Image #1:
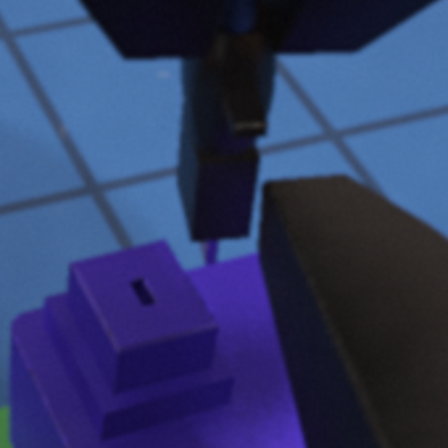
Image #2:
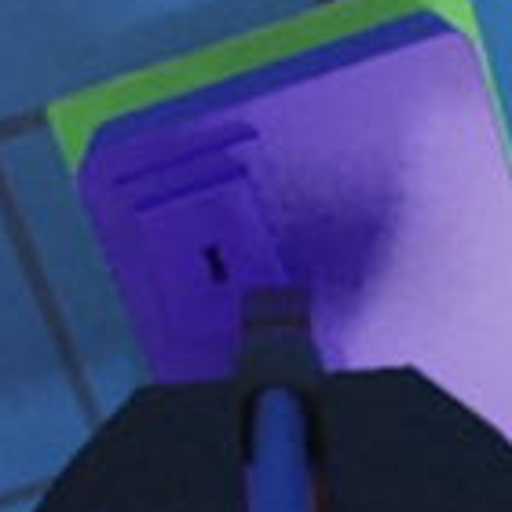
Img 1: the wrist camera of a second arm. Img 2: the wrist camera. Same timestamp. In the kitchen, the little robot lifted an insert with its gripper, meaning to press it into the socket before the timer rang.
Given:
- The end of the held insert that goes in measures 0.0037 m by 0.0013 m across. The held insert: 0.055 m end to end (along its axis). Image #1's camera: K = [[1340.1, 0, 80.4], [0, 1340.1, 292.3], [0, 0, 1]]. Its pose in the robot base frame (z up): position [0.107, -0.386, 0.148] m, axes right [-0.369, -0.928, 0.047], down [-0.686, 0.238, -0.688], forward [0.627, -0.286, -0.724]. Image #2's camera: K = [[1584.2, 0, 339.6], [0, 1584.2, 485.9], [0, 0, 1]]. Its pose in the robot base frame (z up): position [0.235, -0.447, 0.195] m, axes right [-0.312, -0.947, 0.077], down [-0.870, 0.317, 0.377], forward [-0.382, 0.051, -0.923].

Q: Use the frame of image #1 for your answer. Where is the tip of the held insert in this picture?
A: [207, 252]

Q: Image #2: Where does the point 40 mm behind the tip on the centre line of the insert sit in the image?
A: [279, 474]

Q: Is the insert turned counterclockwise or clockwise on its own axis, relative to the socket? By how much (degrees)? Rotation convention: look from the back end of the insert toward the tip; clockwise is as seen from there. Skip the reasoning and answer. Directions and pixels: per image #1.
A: clockwise, 15°

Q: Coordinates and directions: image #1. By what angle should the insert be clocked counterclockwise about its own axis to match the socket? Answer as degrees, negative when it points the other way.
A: 15

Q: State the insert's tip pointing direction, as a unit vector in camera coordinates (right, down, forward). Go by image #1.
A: [-0.01, 0.68, 0.73]

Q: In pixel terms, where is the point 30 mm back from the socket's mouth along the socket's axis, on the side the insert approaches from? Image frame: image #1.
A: [168, 73]

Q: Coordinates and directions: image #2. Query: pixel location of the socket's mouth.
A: [215, 265]

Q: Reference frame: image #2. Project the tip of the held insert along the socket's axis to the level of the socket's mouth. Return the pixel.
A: [275, 290]

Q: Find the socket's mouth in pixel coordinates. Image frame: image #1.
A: [142, 291]

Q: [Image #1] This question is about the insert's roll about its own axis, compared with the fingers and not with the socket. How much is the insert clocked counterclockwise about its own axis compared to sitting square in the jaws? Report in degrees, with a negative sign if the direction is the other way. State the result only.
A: 0

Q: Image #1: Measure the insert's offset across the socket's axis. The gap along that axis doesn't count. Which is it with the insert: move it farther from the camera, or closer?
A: Move it farther from the camera, 1.5 mm.

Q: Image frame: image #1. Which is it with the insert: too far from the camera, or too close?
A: Too close to the camera, 1.5 mm.

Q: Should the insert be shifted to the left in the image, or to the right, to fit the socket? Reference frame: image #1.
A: It should be shifted to the left.

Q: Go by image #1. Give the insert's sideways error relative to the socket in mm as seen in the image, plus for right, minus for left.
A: +6.3 mm

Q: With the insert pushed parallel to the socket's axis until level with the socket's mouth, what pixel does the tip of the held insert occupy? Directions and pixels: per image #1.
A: [198, 308]

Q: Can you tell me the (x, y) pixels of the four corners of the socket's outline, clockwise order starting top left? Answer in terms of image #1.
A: [129, 280], [142, 277], [156, 302], [143, 305]

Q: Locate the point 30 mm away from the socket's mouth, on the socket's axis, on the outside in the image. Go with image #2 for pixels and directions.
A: [217, 356]

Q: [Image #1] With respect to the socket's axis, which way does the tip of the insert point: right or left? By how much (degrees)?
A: right, 2°

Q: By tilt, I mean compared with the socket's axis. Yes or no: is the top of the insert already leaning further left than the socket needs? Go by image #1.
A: yes

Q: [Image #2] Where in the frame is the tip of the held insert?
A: [278, 314]

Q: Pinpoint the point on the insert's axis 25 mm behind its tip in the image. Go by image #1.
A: [228, 60]
